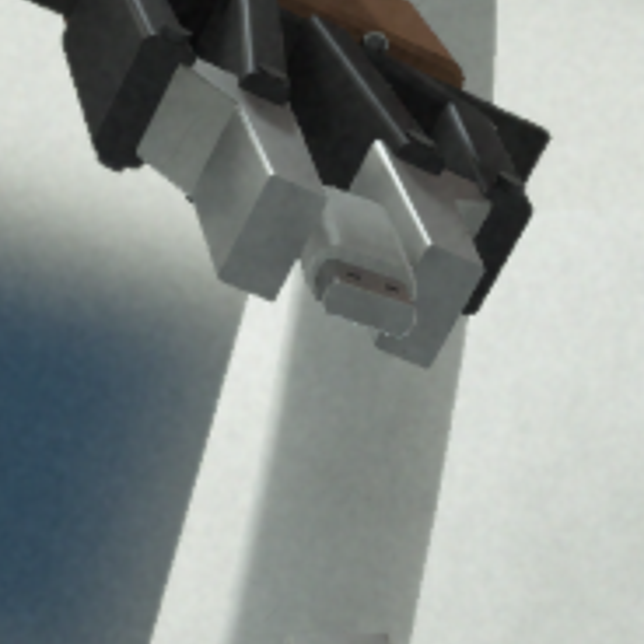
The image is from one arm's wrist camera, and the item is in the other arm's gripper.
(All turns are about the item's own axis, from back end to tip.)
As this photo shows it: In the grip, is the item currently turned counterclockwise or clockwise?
Counterclockwise
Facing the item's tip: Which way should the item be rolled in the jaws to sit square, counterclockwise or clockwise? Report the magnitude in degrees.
Clockwise, 5°
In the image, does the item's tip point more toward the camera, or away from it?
Toward
